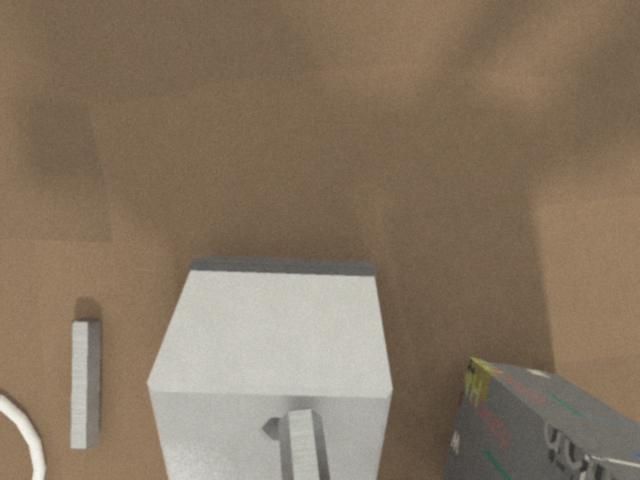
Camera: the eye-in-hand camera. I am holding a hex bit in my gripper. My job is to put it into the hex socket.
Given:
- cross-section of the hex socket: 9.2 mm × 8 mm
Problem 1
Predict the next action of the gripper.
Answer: Tilt the hex bit's back end 8° left and 12° closer to the camera, pivoting on its tip. Twist it 2° clockwise, as seen from its back end. Move the hex bit 3.4 mm left and 8.6 mm farther from the camera. Then slide it straight in.
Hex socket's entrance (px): [282, 431]
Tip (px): [299, 416]
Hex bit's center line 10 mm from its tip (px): [304, 467]
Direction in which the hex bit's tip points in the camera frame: [-0.13, -0.70, 0.70]
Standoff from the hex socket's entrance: 2.5 mm
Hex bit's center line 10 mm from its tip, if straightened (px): [297, 462]
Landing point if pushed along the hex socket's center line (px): [300, 406]
